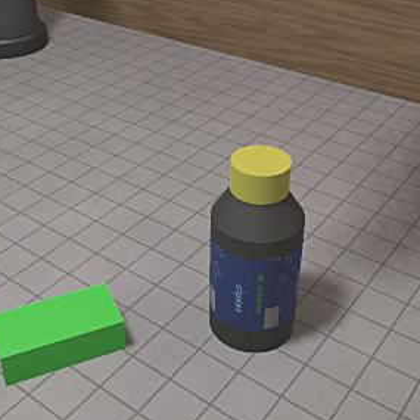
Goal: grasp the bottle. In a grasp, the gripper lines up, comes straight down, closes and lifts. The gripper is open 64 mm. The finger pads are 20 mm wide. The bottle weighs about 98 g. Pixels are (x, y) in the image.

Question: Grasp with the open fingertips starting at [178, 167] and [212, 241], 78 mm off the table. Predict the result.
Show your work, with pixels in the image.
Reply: Way in: clear.
Between the pads: nothing. They close 3 mm to the side of it.
Answer: The fingers miss it, and close on air.
